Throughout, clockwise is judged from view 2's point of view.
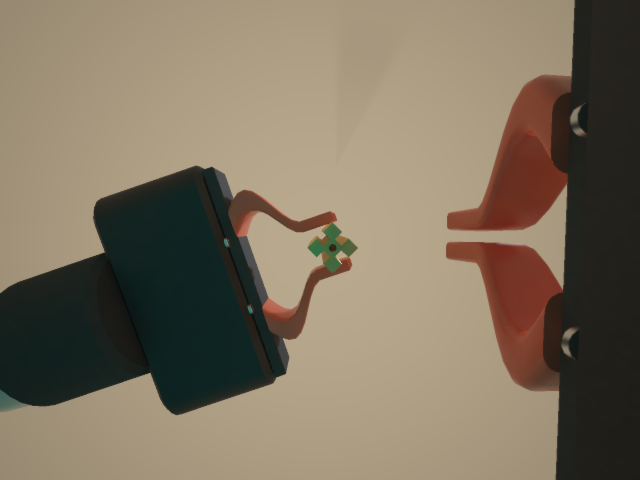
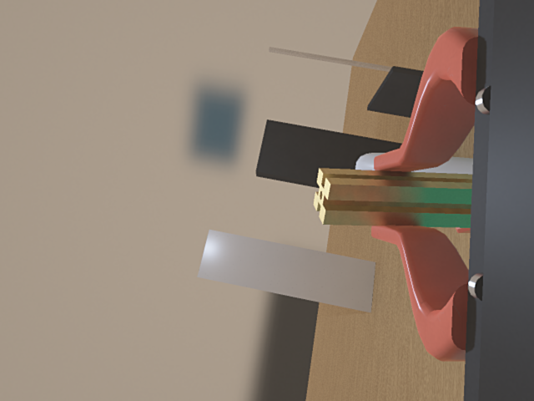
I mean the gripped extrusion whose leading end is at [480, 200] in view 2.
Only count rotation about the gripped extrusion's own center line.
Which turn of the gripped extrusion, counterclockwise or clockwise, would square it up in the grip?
Counterclockwise

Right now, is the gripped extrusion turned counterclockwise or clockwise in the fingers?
Clockwise
